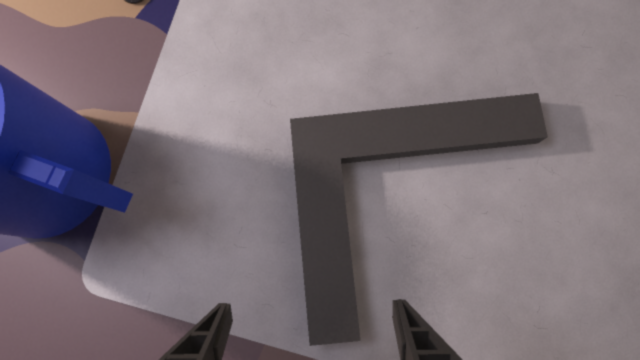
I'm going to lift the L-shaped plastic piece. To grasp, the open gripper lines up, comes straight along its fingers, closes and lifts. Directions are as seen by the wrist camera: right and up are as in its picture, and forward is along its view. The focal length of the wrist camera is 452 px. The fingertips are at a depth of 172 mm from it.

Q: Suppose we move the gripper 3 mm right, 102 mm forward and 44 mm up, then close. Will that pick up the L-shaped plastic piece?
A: Yes.
